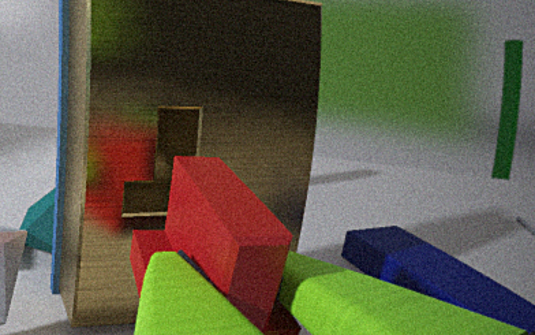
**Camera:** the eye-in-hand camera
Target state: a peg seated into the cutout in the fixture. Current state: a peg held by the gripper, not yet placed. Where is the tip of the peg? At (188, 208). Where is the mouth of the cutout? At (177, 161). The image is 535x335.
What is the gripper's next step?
Tilt the peg's rear end 9° right and 5° up in the image, pivoting on its tip. Shift the peg 10.4 mm up in the image. Then slide it straight in.
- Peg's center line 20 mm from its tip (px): (208, 242)
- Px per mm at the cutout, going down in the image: 3.4
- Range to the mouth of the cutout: 14.1 cm

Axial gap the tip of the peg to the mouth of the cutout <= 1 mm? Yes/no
No
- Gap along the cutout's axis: 10.6 mm
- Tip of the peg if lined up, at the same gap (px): (192, 171)
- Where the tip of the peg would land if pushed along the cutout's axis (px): (173, 196)
